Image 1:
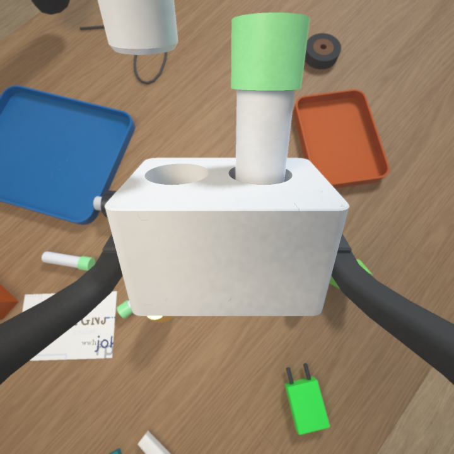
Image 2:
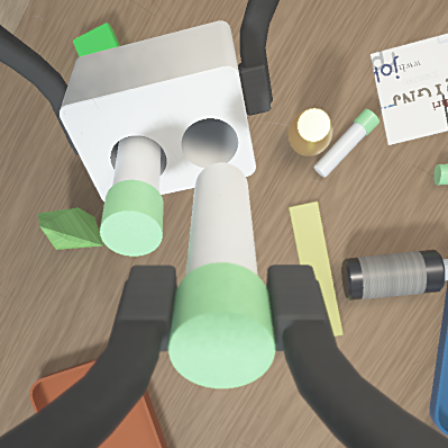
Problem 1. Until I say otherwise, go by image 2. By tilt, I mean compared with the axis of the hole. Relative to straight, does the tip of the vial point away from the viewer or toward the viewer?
away
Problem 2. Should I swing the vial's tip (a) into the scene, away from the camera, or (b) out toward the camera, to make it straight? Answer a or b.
b
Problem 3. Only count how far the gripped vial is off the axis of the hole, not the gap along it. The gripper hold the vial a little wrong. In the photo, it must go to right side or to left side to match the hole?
Left side
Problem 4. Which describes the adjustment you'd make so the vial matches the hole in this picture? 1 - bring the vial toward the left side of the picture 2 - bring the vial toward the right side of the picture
1
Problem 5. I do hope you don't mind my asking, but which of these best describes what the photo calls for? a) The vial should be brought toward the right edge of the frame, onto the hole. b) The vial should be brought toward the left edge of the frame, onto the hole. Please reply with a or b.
b
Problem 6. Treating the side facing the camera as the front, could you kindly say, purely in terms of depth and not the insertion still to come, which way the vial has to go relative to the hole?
Toward the back
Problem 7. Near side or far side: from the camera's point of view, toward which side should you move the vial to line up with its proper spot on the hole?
Far side
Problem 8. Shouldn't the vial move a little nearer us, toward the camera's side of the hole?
No
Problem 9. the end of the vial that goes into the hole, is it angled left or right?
right
